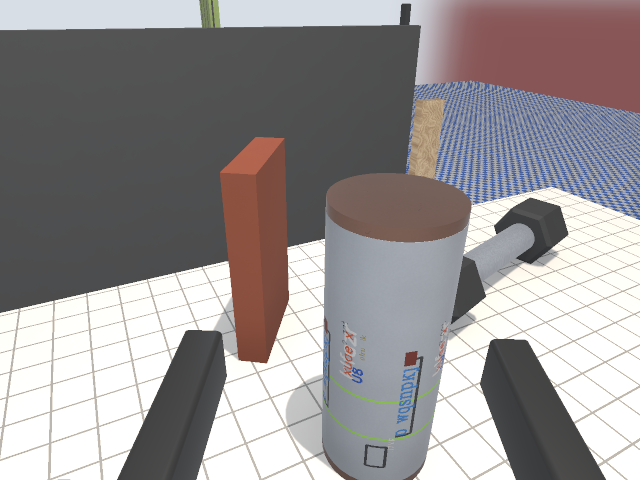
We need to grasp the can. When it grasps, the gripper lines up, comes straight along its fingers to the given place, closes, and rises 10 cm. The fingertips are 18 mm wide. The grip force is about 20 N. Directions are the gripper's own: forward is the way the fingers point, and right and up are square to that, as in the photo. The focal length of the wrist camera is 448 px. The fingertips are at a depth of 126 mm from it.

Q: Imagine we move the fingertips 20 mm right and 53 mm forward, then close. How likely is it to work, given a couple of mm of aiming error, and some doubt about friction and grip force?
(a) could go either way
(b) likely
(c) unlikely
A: a

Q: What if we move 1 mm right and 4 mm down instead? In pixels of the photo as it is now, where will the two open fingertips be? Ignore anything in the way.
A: (231, 361) and (485, 369)

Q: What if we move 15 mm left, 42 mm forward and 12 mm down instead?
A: (213, 298) and (405, 304)
